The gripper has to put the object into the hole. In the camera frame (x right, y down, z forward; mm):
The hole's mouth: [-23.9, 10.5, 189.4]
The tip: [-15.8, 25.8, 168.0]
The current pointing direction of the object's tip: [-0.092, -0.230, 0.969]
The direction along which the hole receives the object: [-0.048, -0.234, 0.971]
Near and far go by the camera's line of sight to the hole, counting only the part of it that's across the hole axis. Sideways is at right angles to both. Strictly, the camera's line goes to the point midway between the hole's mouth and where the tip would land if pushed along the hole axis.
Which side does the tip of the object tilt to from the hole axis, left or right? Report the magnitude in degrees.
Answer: 2° left

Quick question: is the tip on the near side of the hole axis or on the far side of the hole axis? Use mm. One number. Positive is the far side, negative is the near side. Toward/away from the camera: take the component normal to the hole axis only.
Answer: 8

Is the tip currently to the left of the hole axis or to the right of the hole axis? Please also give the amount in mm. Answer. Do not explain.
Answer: 9 mm right

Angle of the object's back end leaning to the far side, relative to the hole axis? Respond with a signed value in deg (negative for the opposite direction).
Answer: -1
